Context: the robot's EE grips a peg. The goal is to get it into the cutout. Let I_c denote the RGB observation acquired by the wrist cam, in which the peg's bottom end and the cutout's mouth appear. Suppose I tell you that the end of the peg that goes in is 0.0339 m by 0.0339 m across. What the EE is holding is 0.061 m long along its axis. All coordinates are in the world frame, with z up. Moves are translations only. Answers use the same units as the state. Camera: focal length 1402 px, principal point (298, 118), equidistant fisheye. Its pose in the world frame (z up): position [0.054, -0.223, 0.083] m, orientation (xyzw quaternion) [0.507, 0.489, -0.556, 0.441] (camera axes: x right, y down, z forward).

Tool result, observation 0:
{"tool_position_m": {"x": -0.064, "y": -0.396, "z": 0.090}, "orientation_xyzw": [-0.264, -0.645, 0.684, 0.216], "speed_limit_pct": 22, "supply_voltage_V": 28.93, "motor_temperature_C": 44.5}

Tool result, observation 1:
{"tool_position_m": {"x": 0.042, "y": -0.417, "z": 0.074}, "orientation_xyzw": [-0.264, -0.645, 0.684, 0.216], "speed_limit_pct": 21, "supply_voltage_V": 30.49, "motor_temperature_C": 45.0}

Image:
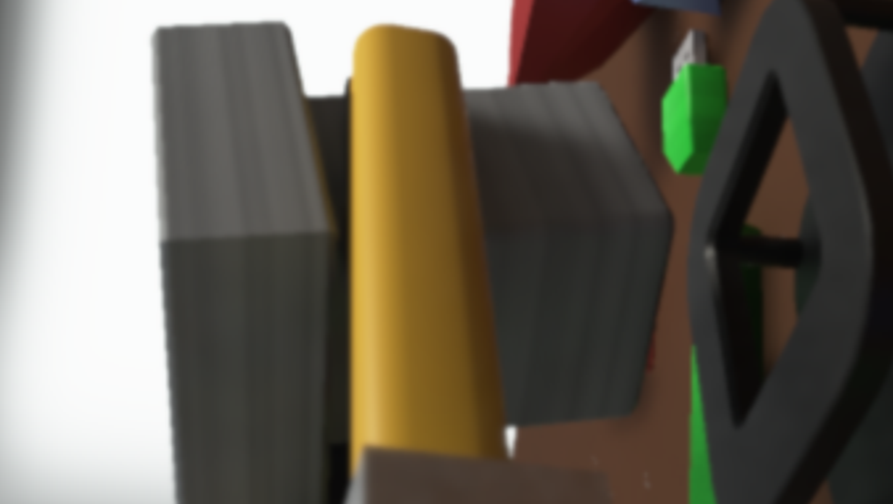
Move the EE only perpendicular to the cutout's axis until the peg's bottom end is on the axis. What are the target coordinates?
{"x": 0.041, "y": -0.410, "z": 0.074}
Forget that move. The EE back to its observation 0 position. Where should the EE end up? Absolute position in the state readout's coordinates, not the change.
{"x": -0.064, "y": -0.396, "z": 0.090}
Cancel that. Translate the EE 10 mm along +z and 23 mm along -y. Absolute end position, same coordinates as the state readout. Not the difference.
{"x": 0.042, "y": -0.440, "z": 0.084}
